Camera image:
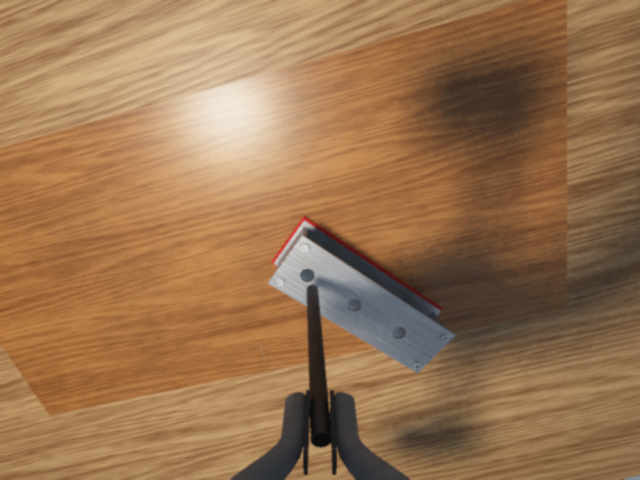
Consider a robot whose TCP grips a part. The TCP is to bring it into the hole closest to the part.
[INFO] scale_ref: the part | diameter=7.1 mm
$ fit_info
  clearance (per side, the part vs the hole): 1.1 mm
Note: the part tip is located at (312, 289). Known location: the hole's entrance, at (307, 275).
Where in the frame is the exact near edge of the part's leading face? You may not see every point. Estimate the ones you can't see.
(312, 284)
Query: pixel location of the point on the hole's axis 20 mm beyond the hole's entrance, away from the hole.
(306, 290)
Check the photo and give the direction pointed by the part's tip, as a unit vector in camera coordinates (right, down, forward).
[-0.05, -0.35, 0.93]
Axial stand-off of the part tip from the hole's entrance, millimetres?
13.4 mm
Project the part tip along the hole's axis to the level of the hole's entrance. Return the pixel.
(312, 279)
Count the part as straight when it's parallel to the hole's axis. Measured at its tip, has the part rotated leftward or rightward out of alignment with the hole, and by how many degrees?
Leftward, 3°
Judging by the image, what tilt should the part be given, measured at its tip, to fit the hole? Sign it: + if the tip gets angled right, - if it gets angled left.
3°
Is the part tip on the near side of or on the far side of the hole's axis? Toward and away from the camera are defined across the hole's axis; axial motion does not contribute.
Far side
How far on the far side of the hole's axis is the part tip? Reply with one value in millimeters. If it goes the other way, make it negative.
2.7
